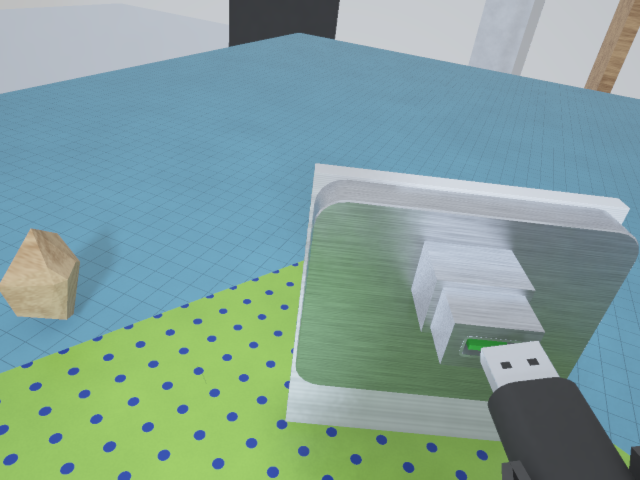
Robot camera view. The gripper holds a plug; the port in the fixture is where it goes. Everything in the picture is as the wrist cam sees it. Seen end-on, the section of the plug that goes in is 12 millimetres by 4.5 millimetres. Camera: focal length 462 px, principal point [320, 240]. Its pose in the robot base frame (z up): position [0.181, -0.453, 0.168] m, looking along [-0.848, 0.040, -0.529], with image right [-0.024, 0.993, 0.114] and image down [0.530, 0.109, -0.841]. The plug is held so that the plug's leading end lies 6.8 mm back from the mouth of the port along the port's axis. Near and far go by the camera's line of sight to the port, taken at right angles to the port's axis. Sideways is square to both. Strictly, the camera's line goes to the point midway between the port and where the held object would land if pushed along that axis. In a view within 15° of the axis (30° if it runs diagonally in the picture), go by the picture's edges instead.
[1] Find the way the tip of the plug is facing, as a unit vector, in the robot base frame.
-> [-1.00, -0.03, -0.02]
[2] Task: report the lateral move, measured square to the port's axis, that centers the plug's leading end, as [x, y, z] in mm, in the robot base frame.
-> [0.0, 0.1, -6.2]
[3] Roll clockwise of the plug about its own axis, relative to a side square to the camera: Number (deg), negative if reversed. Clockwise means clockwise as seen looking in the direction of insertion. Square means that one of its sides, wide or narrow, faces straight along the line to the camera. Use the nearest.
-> 21
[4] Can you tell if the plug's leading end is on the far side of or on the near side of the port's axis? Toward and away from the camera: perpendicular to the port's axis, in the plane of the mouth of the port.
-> near side
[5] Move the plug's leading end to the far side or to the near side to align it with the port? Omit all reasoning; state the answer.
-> far side
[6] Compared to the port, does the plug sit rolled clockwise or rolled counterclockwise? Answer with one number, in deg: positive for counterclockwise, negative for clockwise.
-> 16
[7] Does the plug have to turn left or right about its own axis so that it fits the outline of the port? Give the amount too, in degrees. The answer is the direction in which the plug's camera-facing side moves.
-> 16 degrees right
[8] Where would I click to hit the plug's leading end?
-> [508, 351]
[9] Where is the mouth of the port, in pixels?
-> [491, 348]
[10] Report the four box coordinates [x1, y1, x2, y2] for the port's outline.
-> [461, 338, 521, 359]
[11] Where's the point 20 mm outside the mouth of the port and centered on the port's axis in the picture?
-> [520, 423]
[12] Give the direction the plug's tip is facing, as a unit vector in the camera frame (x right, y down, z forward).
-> [-0.01, -0.51, 0.86]
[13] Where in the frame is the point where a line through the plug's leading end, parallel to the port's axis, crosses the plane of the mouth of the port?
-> [499, 329]
